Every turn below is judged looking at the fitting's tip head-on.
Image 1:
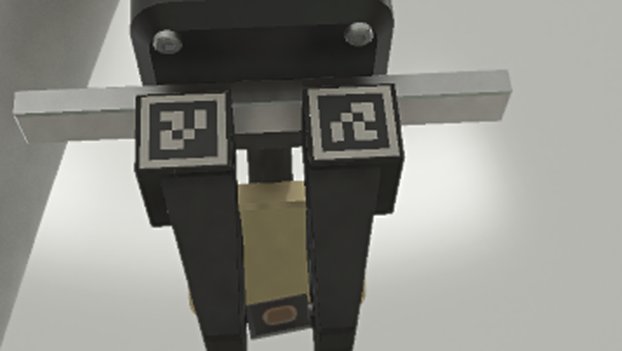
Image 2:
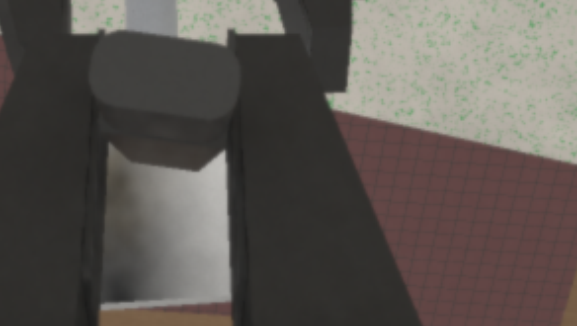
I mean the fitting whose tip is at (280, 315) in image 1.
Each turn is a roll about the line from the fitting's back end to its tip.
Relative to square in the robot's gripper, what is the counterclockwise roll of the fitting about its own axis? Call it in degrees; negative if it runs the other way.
7.9
